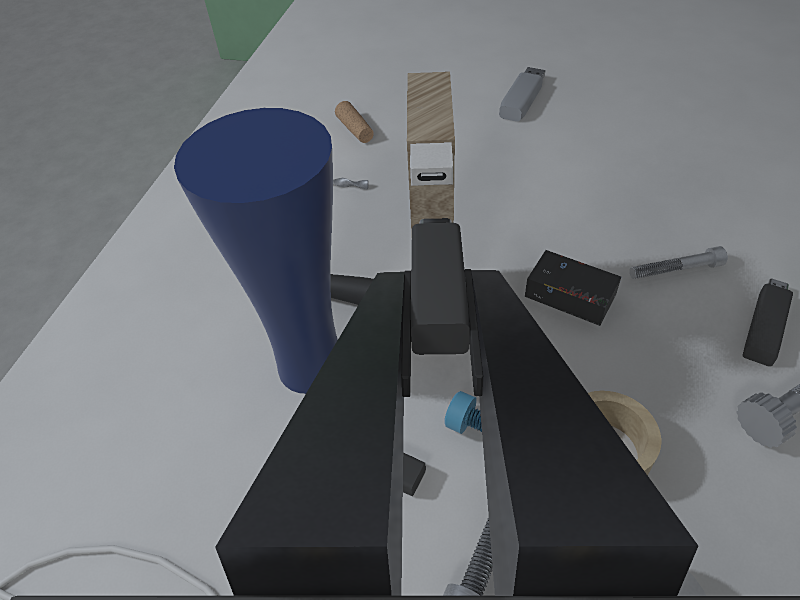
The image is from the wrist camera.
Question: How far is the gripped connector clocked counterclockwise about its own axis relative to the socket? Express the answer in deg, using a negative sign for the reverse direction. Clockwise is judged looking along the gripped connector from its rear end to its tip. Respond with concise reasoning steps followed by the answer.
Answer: Across its tip, its midline runs from [419, 222] to [451, 221]
Matched to the socket, that would run from [419, 222] to [451, 221]
So it's rolled about 0°
So: 0

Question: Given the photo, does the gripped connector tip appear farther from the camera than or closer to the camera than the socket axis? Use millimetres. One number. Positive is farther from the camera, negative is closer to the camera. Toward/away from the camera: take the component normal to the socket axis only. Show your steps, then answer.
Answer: Tip at [435, 222], socket at [431, 176]
Gap along the axis ≈ 33.6 mm
Pushed straight in, it lands at [432, 144]
Its miss has a component of 31.6 px closer to the camera
Scale that way ≈ 2.73 px/mm
Offset = 31.6 / 2.73 = 11.6 mm
So: -11.6

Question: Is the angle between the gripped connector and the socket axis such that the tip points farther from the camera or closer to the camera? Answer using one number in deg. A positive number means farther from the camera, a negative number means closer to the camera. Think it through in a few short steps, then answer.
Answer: If it were straight, the gripped connector would be seen about 42° from end-on
It's seen about 30° from end-on
Its rear end leans 42 - 30 = 12° closer to the camera, so its tip points farther from the camera
So: +12

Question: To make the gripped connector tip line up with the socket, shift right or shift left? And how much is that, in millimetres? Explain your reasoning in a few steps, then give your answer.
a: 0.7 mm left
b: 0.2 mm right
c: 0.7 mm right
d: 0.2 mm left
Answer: Tip at [435, 222], socket at [431, 176]
Gap along the axis ≈ 33.6 mm
Pushed straight in, it lands at [432, 144]
Its miss has a component of 2.2 px right
Scale that way ≈ 3.34 px/mm
Offset = 2.2 / 3.34 = 0.7 mm
So: a

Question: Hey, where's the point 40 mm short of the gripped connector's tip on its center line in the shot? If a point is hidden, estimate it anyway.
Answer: [439, 319]

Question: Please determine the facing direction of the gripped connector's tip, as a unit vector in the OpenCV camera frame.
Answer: [0.02, -0.61, 0.79]

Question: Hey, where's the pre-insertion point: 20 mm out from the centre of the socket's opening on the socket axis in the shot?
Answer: [433, 220]

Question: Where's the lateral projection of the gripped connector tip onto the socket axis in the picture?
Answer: [434, 253]
